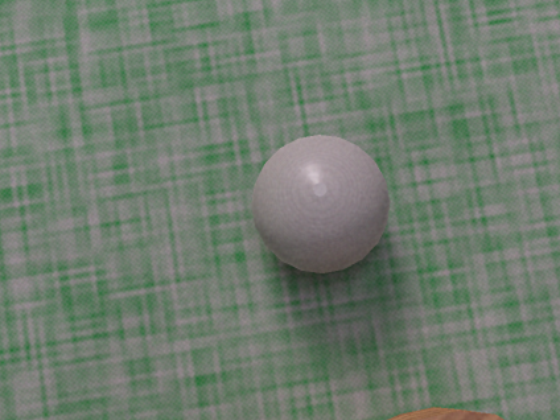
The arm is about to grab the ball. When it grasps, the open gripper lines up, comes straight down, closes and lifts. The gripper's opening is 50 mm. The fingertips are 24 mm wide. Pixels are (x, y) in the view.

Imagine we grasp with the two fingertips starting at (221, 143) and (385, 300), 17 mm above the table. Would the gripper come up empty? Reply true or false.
false
